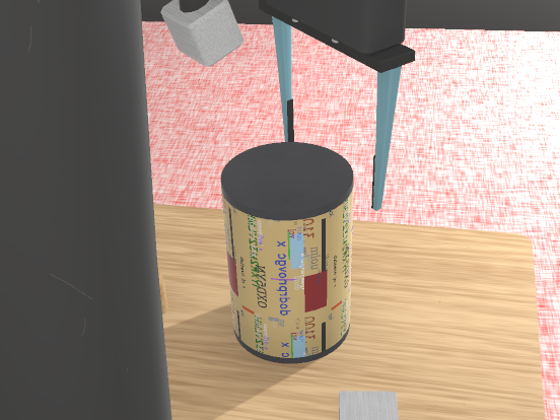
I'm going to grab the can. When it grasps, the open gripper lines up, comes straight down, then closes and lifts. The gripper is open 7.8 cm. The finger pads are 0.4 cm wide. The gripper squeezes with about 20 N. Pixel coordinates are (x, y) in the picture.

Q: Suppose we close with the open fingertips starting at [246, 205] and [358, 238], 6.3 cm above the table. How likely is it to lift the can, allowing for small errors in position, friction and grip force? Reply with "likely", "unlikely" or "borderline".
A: borderline
